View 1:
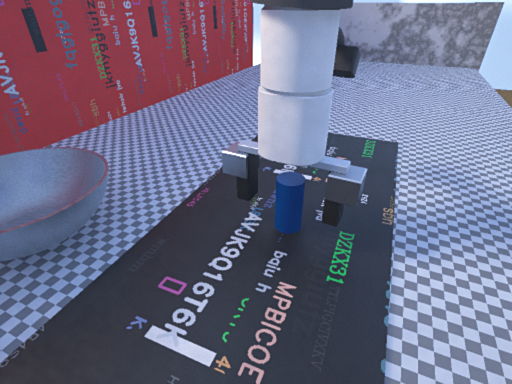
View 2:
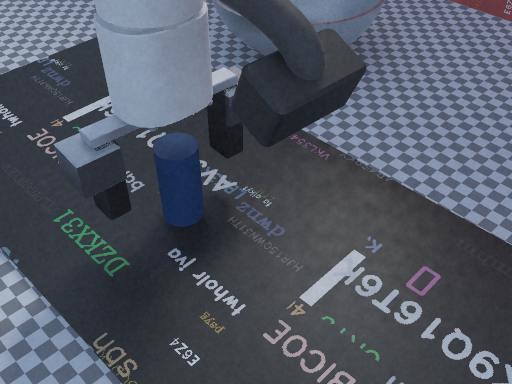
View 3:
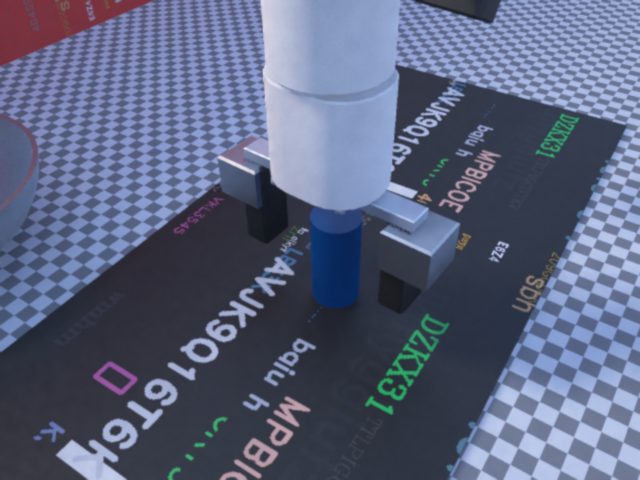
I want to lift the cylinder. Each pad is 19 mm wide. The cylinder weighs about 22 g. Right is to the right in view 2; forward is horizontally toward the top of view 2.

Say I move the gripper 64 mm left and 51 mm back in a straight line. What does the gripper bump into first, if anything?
The cylinder
